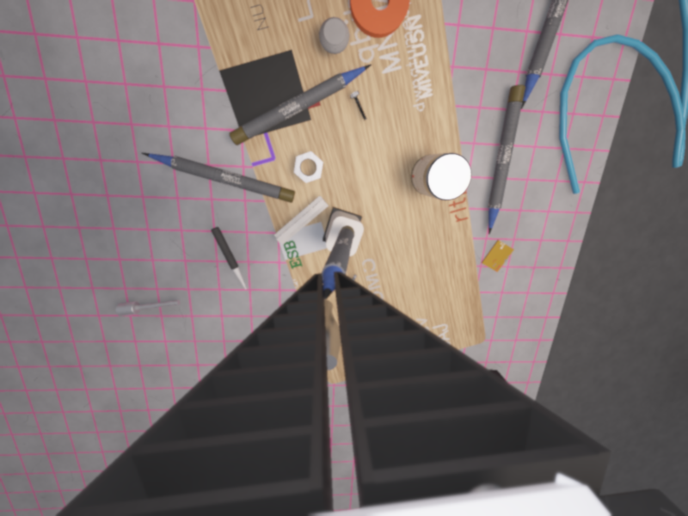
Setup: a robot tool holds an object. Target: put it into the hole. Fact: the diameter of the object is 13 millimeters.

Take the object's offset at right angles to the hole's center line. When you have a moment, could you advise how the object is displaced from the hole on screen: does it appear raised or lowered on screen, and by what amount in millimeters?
Raised, 3.7 mm
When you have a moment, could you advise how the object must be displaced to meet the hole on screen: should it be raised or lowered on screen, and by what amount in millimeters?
Lowered, 3.7 mm
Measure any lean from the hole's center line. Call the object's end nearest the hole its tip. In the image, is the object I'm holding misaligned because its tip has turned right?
Yes
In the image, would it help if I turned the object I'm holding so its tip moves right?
No
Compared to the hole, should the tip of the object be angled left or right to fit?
Left.
